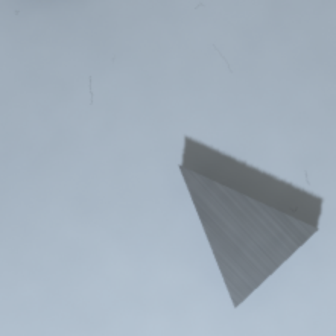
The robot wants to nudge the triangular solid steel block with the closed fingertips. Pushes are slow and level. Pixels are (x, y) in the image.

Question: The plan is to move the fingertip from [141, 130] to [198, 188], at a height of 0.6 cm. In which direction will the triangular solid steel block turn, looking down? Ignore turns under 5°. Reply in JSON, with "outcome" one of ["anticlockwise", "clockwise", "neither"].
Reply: {"outcome": "neither"}
